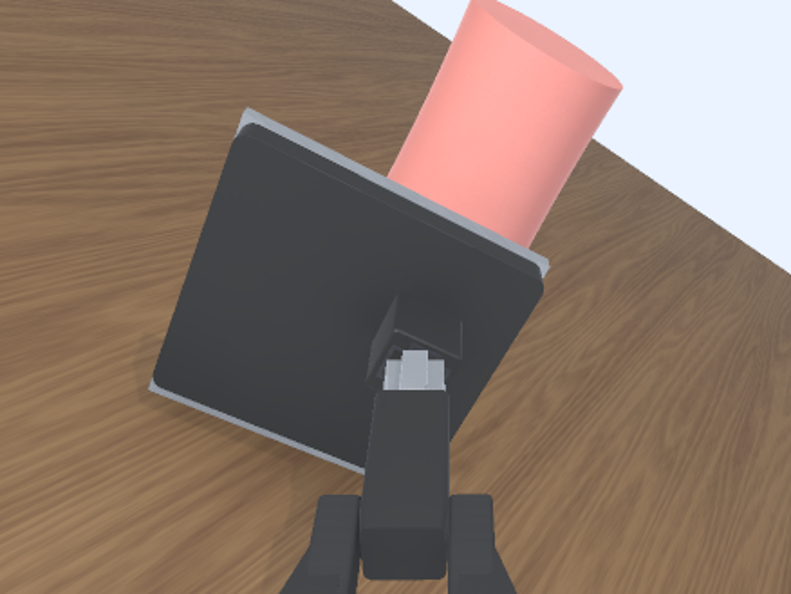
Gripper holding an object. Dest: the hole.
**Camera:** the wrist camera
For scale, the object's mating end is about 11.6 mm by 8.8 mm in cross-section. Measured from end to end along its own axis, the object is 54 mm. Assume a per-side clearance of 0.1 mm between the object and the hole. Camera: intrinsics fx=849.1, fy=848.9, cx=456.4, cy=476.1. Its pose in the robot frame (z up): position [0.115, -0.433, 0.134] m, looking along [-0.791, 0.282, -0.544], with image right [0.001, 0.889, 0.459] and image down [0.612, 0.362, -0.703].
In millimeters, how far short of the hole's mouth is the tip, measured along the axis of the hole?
2.9 mm

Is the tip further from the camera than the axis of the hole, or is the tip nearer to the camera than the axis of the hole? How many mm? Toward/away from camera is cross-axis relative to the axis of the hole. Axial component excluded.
nearer, 1.7 mm

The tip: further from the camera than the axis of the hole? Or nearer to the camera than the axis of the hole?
nearer

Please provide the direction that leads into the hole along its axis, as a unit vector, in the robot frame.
[-1.00, 0.00, 0.00]

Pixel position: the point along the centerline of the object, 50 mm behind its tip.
(404, 536)

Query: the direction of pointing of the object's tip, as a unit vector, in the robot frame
[-1.00, 0.00, 0.00]

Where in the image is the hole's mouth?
(413, 373)

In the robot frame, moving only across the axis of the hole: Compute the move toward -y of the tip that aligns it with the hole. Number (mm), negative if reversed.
-0.1

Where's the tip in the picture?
(416, 373)

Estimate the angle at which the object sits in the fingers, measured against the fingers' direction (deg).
0°

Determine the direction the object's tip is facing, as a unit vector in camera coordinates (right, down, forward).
[0.00, -0.61, 0.79]

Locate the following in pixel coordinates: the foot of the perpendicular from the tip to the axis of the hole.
(413, 380)

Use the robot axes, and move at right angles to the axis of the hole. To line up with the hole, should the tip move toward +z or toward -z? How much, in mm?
-z, 1.8 mm

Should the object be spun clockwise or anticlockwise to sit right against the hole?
clockwise

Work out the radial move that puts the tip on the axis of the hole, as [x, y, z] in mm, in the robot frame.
[0.0, 0.1, -1.8]
